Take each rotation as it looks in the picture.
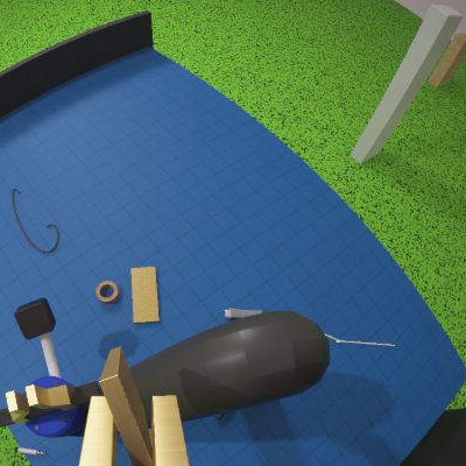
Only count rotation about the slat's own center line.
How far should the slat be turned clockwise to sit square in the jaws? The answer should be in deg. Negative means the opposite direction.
19
